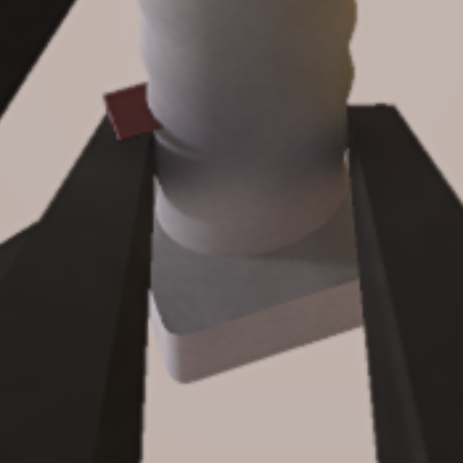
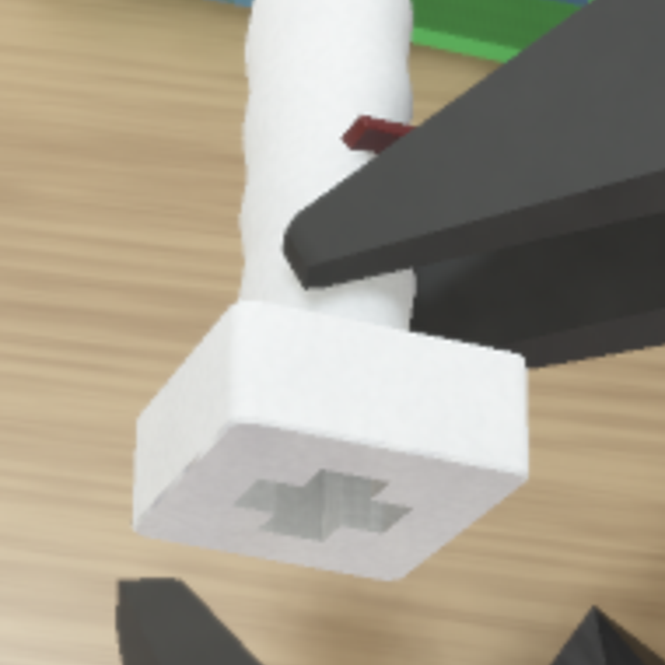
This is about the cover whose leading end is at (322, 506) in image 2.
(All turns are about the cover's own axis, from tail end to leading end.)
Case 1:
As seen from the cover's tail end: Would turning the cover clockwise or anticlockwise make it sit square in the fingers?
Clockwise
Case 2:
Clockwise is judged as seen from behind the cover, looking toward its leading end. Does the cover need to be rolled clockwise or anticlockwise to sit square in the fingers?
Clockwise
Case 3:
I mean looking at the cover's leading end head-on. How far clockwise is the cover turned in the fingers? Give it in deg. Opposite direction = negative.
18
